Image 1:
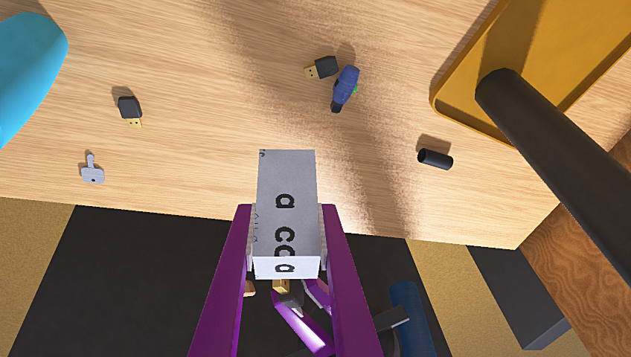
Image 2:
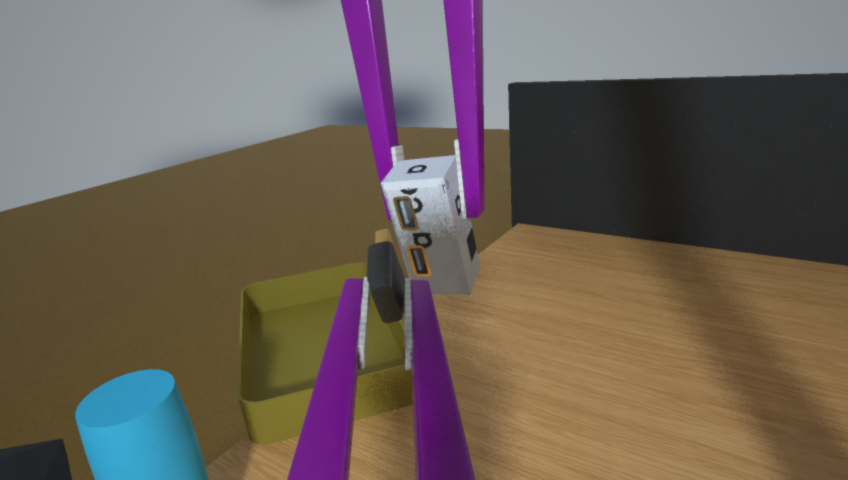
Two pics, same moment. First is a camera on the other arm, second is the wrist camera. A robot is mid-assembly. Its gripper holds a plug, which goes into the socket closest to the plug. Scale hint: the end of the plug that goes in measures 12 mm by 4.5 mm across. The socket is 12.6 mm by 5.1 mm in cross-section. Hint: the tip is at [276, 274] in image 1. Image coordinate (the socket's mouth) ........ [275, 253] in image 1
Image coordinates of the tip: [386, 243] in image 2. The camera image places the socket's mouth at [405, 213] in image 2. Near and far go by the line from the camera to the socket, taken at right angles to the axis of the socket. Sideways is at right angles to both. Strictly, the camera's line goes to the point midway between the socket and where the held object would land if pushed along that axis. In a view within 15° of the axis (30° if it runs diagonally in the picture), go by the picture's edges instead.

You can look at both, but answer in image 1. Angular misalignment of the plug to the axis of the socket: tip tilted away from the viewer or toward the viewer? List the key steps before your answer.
Tip at [276, 274]
30 mm back along its center line: [296, 291]
If it were straight, that would be at [277, 298]
The difference has a component of 3.9 px away from the viewer
At about 1.81 px/mm, that's 3.9 / 1.81 = 2.2 mm
Its tail end leans asin(2.2 / 30) = 4° that way, so its tip points toward the viewer
Answer: Toward
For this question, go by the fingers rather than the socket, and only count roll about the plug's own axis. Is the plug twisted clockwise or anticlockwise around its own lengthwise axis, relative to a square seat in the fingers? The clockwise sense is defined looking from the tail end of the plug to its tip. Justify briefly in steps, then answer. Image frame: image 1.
Across its tip, its midline runs from [276, 287] to [276, 262]
Square in the fingers, that would run from [280, 286] to [273, 263]
So it's rolled about 17° anticlockwise
Answer: Anticlockwise
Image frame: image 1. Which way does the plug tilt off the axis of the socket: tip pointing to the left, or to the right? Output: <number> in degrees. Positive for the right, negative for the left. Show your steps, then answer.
Tip at [276, 274]
30 mm back along its center line: [296, 291]
If it were straight, that would be at [277, 298]
The difference has a component of 19.2 px to the right
At about 1.87 px/mm, that's 19.2 / 1.87 = 10.3 mm
Its tail end leans asin(10.3 / 30) = 20° that way, so its tip points to the left
Answer: -20
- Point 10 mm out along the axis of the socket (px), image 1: [276, 264]
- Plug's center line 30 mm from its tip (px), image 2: [386, 299]
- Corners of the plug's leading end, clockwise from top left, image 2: [375, 230], [388, 227], [397, 254], [385, 257]
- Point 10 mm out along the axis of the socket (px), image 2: [397, 227]
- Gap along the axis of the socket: 21.0 mm
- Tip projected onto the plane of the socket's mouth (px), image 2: [405, 213]
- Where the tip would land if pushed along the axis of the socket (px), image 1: [275, 254]
